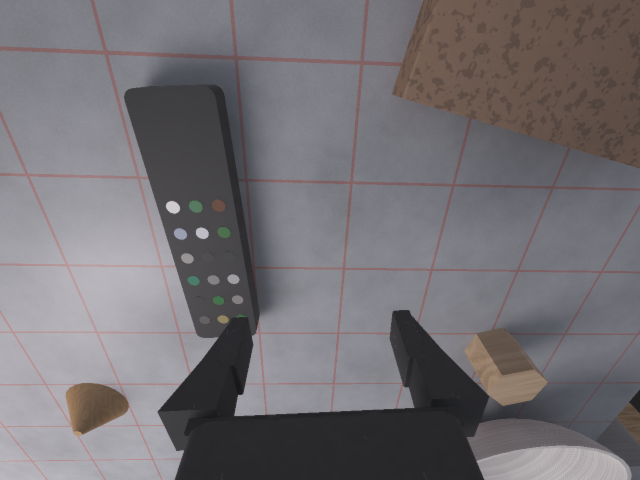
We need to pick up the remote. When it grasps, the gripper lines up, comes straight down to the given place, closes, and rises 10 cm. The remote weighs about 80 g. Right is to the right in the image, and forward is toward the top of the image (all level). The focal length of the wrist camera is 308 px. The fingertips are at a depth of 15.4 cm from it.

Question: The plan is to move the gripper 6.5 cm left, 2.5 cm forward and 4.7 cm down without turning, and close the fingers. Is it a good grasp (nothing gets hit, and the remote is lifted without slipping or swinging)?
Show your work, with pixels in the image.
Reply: Open fingertips: [149, 243] and [268, 238]
Their height above the table: 0.9 cm
Way in: clear.
The fingers overlap it by 0.7 cm from their tips.
Width at the pads: 4.0 cm
Once gripped, the pads press on it head-on.
Weight: about 80 g
Center of mass: [208, 232], 0.5 cm horizontally from the middle of where it's gripped
The pads can hold that.
Answer: Yes.

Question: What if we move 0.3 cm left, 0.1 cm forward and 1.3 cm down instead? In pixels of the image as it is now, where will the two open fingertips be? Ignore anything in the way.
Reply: [249, 312] and [380, 306]

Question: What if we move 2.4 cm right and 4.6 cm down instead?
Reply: [300, 275] and [411, 271]

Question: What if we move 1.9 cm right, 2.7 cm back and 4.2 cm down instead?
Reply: [295, 312] and [400, 307]

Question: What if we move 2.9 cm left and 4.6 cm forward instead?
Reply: [170, 253] and [334, 246]

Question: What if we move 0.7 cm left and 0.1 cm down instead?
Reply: [237, 330] and [376, 323]

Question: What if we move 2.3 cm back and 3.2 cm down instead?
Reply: [263, 320] and [374, 315]

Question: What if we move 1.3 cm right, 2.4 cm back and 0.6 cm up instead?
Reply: [280, 372] and [413, 366]
